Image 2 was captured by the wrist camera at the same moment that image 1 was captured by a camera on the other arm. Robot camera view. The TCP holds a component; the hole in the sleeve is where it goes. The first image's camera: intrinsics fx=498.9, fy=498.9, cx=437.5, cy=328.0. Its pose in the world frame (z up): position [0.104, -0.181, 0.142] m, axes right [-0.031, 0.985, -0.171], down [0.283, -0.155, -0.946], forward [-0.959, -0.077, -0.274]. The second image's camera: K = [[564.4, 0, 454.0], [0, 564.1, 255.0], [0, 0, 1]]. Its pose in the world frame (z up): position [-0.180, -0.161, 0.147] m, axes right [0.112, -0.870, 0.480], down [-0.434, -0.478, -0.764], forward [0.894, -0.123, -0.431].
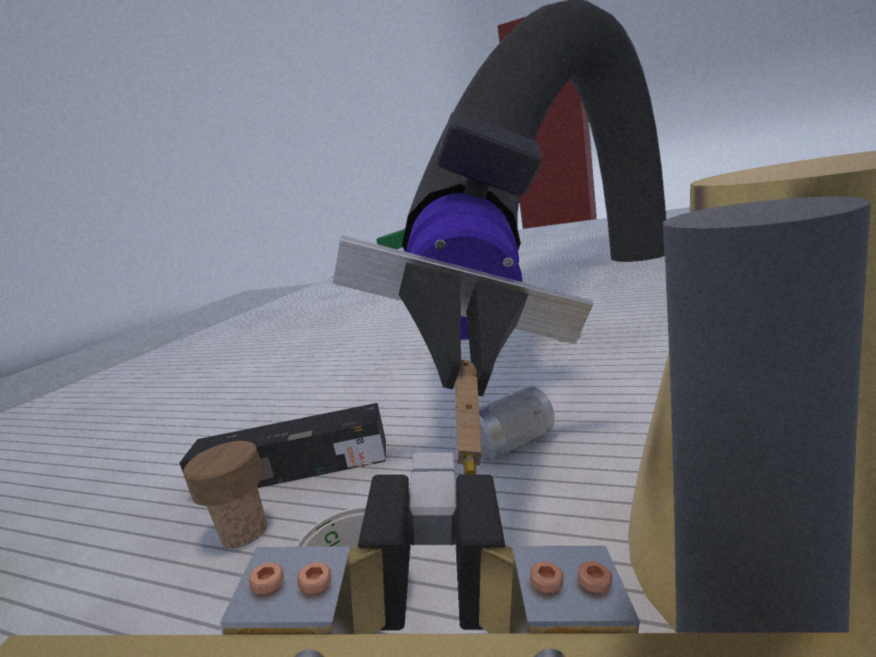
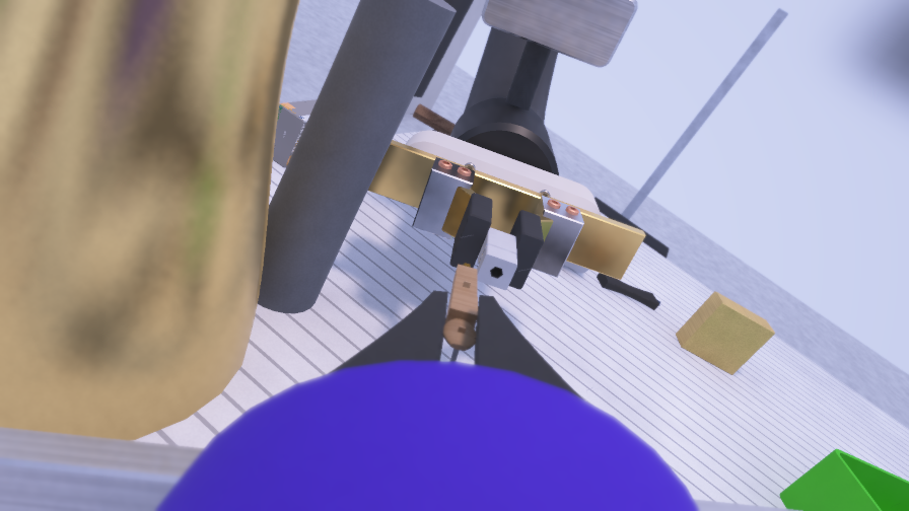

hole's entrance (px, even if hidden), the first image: [433, 469]
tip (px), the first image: [470, 474]
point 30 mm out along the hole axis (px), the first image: [434, 418]
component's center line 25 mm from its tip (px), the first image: [467, 418]
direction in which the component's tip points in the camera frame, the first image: [-0.03, 0.45, -0.89]
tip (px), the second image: [466, 267]
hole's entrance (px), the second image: [496, 272]
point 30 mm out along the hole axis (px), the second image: [495, 321]
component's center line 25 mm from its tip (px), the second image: [463, 293]
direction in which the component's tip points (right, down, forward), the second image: [0.05, -0.28, 0.96]
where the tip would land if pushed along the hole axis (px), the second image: [466, 267]
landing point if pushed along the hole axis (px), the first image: [470, 475]
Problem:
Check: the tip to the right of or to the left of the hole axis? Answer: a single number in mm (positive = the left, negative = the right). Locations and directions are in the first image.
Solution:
-9.9
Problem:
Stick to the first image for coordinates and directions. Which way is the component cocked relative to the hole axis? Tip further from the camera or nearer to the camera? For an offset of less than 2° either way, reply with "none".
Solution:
further
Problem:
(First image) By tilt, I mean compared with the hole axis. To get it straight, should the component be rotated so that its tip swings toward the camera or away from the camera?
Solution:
Toward the camera
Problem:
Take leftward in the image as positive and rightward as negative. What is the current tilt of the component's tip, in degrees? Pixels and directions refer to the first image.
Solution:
2°
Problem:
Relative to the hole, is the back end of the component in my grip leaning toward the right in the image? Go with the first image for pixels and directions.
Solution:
Yes
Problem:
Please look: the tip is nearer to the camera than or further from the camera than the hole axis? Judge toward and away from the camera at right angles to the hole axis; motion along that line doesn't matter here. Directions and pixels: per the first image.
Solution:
further
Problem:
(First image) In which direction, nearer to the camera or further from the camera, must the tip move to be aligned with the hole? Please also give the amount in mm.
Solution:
2.3 mm nearer
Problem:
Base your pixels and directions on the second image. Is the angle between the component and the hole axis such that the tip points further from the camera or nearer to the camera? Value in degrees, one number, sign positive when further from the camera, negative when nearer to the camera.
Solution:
10
